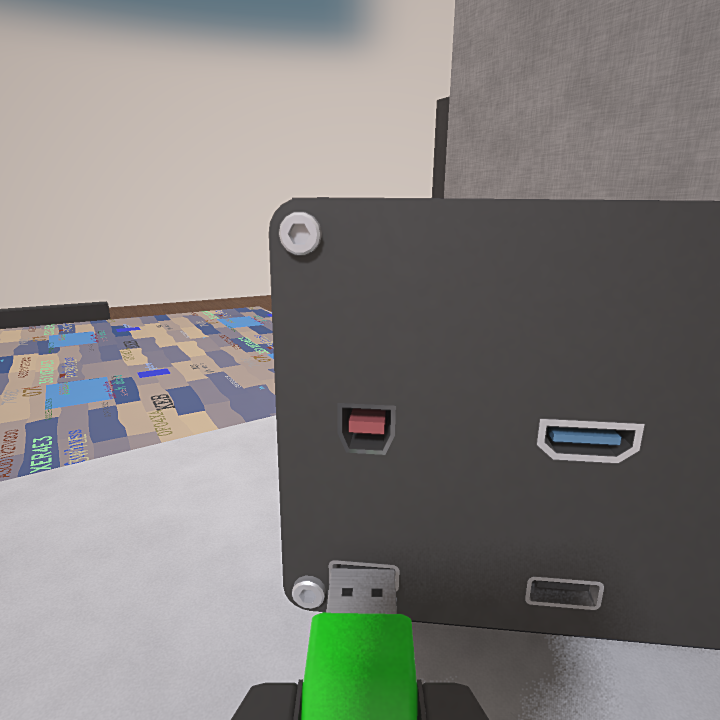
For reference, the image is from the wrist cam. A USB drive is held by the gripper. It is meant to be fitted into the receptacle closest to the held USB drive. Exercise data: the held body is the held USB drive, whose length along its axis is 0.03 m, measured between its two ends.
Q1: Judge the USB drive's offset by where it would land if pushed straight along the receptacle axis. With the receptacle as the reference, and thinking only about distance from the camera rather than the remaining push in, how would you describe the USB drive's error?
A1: Closer to the camera than the target
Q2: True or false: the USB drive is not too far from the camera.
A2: True
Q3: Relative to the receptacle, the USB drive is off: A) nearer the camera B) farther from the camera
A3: A
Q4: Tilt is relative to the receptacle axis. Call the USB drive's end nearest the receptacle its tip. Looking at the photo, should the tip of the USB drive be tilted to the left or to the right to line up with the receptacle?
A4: To the right.
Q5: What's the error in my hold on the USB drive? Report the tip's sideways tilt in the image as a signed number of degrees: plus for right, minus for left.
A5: -5.2°
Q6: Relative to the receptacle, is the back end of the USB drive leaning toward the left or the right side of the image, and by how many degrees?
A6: Toward the right side, 5.2 degrees
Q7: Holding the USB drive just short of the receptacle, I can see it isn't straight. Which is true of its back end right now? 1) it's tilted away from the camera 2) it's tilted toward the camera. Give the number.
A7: 1
